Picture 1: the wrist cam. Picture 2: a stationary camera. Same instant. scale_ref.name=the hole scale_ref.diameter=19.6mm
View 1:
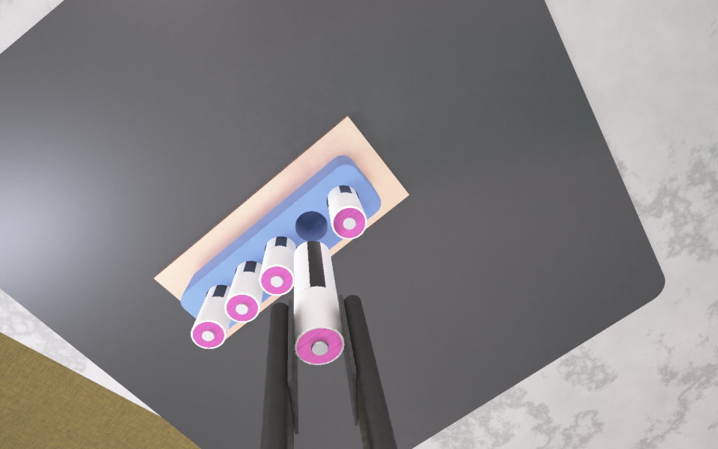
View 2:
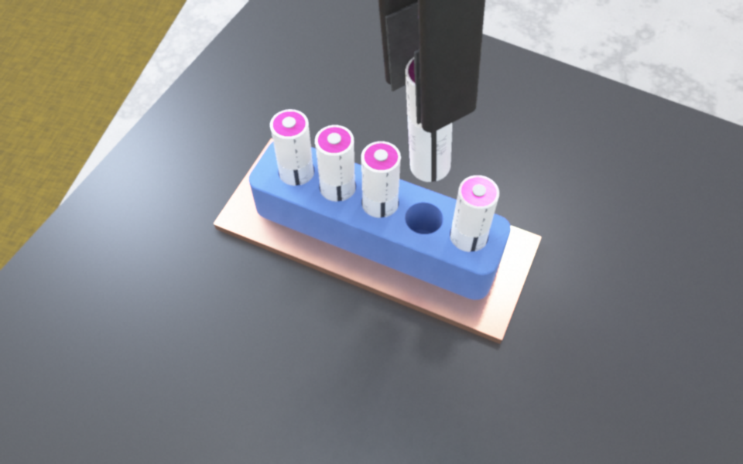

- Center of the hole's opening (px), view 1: (311, 226)
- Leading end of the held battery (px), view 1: (312, 256)
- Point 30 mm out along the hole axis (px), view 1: (312, 246)
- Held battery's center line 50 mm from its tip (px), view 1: (317, 320)
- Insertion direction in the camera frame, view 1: [-0.12, -0.34, 0.93]
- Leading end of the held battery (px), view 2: (430, 165)
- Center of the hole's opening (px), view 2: (424, 218)
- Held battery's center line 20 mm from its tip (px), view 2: (430, 139)
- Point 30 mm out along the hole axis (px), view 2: (428, 183)
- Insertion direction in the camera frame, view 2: [0.00, 0.53, 0.85]
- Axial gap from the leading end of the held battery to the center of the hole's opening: 44.0 mm
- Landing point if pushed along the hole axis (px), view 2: (424, 217)
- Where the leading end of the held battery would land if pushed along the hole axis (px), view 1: (311, 226)
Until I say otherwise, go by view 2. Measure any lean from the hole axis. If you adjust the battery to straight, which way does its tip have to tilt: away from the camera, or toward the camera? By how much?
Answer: Toward the camera, 4 degrees
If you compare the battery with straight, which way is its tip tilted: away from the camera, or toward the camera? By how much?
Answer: Away from the camera, 4 degrees
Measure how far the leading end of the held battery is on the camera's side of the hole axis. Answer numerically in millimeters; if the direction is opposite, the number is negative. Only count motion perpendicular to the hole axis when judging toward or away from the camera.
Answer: -0.5
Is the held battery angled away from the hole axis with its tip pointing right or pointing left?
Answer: Right
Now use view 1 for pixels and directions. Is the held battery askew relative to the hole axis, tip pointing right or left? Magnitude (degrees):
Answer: Left, 1°
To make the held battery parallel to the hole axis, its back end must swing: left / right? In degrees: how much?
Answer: Left, 1°
